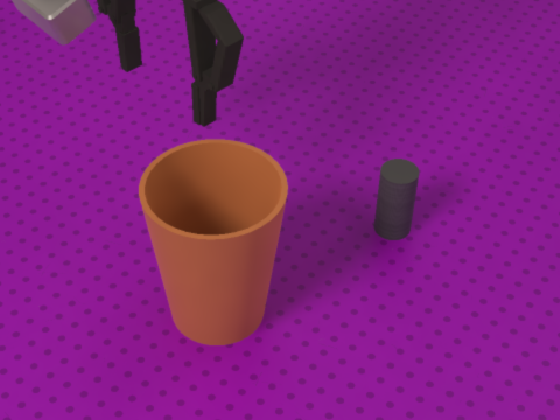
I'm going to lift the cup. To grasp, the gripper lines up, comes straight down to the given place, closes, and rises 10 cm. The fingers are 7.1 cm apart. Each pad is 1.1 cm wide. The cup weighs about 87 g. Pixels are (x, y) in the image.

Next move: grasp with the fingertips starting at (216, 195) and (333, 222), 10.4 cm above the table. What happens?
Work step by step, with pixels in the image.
Way in: clear.
The fingers overlap it by 0.5 cm from their tips.
Width at the pads: 0.3 cm
Once gripped, the pads press on it head-on.
Weight: about 87 g
Center of mass: (215, 255), 4.1 cm horizontally from the middle of where it's gripped
The pads can hold that.
Answer: It's held firmly, and lifts cleanly.
